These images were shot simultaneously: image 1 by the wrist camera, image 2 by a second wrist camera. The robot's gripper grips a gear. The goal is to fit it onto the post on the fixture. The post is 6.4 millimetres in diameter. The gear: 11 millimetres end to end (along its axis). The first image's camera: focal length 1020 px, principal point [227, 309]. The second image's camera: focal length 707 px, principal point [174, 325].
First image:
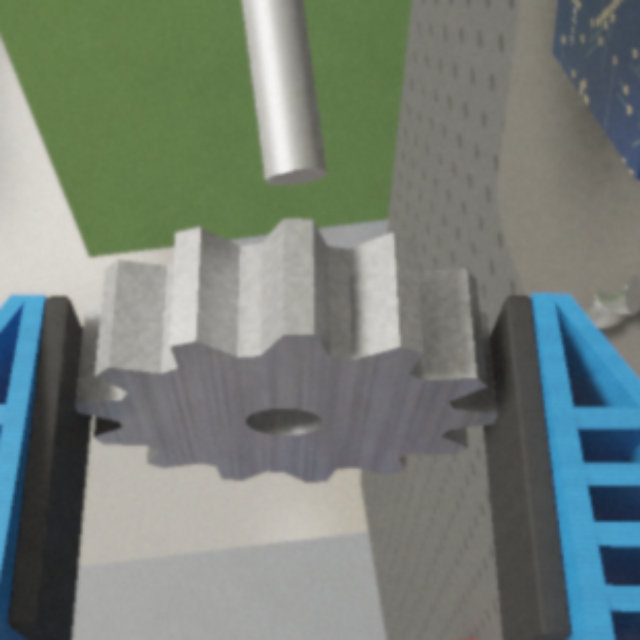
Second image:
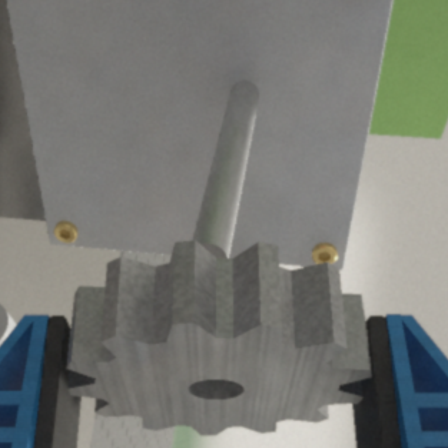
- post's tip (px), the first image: [296, 176]
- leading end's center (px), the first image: [284, 322]
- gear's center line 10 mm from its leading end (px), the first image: [283, 414]
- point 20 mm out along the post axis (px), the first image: [322, 369]
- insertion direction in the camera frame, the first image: [-0.12, -0.99, 0.12]
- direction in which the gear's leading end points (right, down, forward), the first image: [0.03, -0.89, 0.45]
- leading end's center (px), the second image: [216, 318]
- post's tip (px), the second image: [207, 259]
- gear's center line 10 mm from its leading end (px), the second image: [216, 384]
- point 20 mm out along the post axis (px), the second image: [188, 348]
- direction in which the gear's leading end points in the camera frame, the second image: [0.03, -0.89, 0.45]
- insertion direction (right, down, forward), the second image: [0.17, -0.68, 0.71]
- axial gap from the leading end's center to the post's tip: 14.8 mm
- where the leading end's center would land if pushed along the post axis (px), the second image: [228, 255]
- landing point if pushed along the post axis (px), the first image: [265, 183]

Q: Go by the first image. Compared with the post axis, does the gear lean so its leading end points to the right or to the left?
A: right

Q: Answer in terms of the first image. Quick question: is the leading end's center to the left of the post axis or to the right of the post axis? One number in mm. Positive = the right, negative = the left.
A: -3.2

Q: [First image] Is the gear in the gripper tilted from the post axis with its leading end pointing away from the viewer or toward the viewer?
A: away

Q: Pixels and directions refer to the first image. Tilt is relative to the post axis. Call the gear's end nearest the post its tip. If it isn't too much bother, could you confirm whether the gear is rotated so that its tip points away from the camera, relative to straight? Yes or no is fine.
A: Yes

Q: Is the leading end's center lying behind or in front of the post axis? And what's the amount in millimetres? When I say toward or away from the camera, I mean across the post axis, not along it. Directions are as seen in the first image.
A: 1.0 mm behind

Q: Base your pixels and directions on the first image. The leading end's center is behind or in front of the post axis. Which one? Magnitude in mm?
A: 1.0 mm behind
